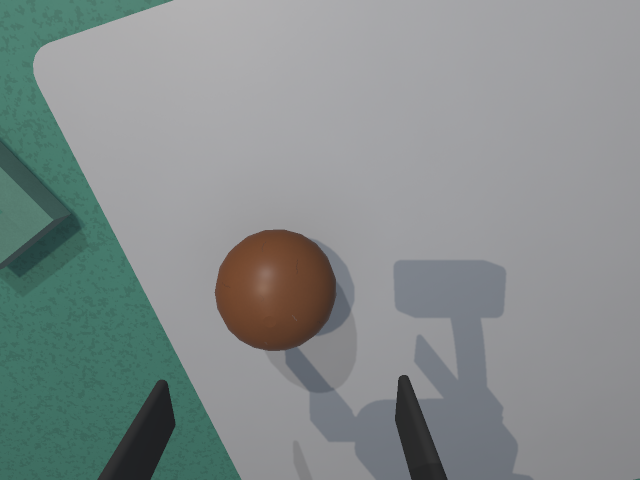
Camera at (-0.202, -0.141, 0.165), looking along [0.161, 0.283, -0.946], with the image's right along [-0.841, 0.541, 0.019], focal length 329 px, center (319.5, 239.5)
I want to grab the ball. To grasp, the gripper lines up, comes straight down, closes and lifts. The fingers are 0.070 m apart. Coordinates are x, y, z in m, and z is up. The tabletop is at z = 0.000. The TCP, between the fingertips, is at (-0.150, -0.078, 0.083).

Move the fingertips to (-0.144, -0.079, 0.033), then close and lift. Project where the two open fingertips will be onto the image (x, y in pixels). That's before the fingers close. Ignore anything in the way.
(206, 320) and (357, 317)

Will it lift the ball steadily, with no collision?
Yes

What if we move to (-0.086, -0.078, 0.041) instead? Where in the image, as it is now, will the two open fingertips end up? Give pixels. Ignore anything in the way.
(104, 390) and (255, 387)

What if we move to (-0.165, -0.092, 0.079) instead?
(185, 340) and (414, 336)

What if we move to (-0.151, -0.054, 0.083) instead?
(223, 447) and (433, 442)

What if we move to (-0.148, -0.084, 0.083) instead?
(154, 392) and (380, 387)

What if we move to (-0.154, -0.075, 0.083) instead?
(188, 403) and (410, 399)
